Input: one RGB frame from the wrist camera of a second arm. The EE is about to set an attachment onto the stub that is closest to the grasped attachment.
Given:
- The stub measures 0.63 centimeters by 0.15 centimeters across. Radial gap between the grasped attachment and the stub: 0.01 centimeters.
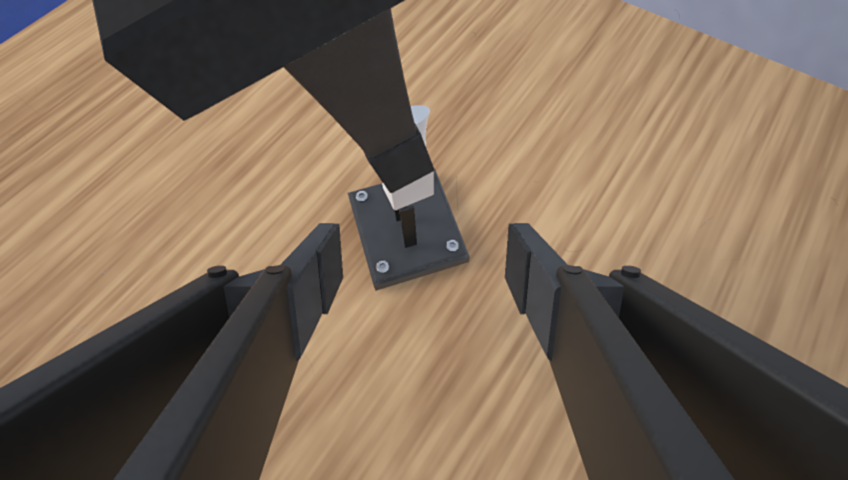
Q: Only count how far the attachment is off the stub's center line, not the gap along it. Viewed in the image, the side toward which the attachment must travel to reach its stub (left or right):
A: Left
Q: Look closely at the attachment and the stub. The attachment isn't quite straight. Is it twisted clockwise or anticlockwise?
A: anticlockwise
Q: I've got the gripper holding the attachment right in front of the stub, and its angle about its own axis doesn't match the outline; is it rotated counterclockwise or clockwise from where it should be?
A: It's rotated 7° counterclockwise from where it should be.
